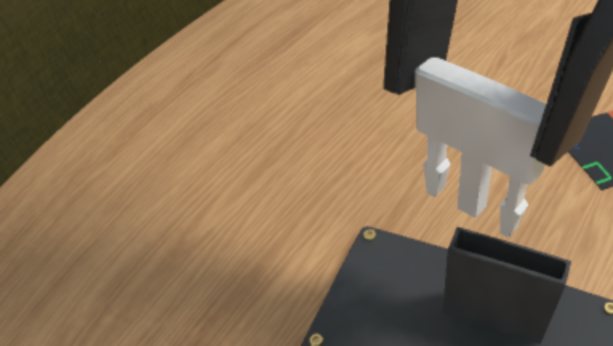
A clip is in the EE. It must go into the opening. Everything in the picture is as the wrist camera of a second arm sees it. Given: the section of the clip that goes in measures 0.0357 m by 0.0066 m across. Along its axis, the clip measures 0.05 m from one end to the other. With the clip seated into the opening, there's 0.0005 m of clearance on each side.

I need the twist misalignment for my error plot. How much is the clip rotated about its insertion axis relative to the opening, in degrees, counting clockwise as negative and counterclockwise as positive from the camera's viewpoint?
-16.3°
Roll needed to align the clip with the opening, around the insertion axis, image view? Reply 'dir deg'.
ccw 16.3
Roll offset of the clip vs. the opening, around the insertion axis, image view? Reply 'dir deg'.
cw 16.3
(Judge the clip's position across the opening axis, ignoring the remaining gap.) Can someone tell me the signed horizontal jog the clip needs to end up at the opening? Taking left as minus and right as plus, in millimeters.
+14.9 mm
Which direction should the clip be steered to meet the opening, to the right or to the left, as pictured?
It should be steered to the right.
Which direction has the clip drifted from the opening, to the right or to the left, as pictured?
It has drifted to the left.
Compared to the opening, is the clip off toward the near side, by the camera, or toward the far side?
Toward the far side, 12.1 mm.
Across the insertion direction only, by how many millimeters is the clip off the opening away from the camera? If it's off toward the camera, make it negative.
+12.1 mm
